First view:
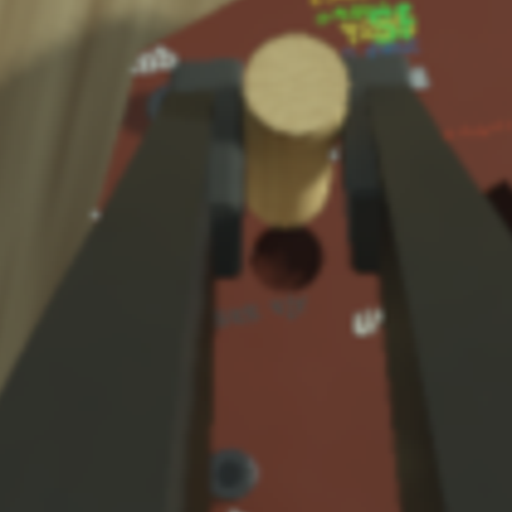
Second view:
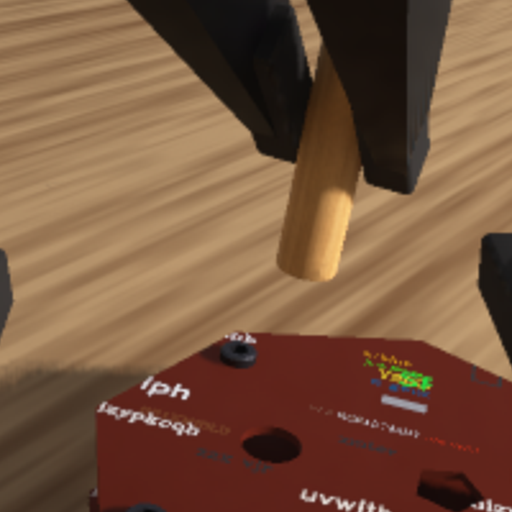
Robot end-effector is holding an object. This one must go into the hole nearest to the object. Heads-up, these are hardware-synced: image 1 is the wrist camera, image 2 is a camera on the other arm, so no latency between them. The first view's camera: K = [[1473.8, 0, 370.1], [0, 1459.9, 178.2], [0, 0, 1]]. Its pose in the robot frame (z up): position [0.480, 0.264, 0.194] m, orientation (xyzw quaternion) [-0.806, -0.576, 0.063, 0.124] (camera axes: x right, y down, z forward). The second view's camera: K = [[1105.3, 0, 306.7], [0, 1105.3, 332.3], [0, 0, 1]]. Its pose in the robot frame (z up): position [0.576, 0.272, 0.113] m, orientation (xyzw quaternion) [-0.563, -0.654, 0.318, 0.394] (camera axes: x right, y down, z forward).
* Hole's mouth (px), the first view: (286,256)
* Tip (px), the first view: (285,186)
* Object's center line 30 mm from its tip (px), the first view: (295,92)
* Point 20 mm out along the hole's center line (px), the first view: (284,216)
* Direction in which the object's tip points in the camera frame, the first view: [-0.08, 0.27, 0.96]
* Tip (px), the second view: (305,266)
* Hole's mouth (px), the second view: (271,444)
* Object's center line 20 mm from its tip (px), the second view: (336,128)
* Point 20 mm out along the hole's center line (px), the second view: (291,328)
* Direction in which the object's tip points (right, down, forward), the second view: [-0.20, 0.84, 0.50]
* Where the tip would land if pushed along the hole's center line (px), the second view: (274,442)
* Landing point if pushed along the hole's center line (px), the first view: (288,250)
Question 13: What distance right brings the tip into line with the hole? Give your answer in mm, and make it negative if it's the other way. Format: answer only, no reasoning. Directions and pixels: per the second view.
-0.5
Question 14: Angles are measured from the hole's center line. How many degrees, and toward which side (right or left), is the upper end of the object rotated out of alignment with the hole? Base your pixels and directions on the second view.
2° to the right
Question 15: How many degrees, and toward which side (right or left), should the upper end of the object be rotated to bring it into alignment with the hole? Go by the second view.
2° to the left
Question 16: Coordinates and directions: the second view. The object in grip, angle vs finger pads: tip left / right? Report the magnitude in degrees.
Left, 3 degrees
